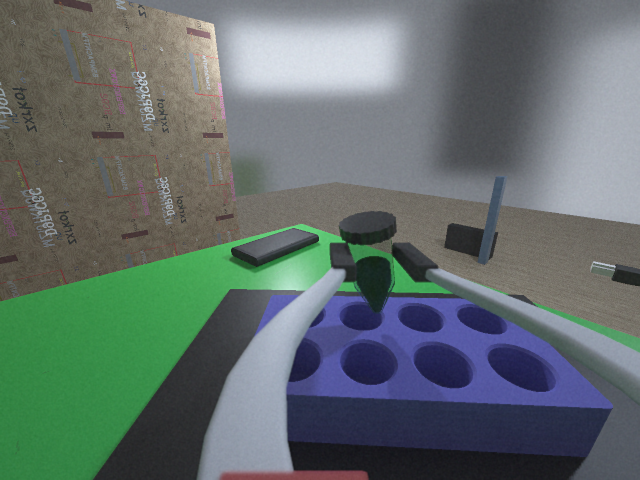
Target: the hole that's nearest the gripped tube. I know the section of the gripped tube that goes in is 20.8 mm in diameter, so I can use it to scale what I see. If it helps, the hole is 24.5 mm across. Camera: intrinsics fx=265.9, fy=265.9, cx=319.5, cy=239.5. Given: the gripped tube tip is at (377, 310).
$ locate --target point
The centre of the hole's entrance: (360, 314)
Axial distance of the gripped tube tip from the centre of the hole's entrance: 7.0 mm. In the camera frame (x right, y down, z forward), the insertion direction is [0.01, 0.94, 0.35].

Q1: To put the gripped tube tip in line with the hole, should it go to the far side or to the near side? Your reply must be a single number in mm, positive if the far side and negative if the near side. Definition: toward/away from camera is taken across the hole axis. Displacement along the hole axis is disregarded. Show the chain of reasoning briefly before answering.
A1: Lower end at (377, 310), hole at (360, 314)
Gap along the axis ≈ 7.0 mm
Pushed straight in, it lands at (376, 321)
Its miss has a component of 4.8 px to the near side
Scale that way ≈ 1.1 px/mm
Offset = 4.8 / 1.1 = 4.4 mm
=> 4.4
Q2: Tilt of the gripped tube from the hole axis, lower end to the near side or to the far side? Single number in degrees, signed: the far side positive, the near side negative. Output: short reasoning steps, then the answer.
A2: Lower end at (377, 310)
50 mm back along its center line: (367, 226)
If it were straight, that would be at (384, 221)
The difference has a component of 3.3 px to the near side
At about 0.62 px/mm, that's 3.3 / 0.62 = 5.3 mm
Its back end leans asin(5.3 / 50) = 6° that way, so its lower end points to the far side
=> 6
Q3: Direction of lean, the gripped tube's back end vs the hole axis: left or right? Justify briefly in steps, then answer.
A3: Lower end at (377, 310)
50 mm back along its center line: (367, 226)
If it were straight, that would be at (384, 221)
The difference has a component of 16.6 px left
At about 2.18 px/mm, that's 16.6 / 2.18 = 7.6 mm
Its back end leans asin(7.6 / 50) = 9° that way, so its lower end points right
=> left
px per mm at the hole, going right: 1.8
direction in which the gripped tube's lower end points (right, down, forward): [0.18, 0.89, 0.41]
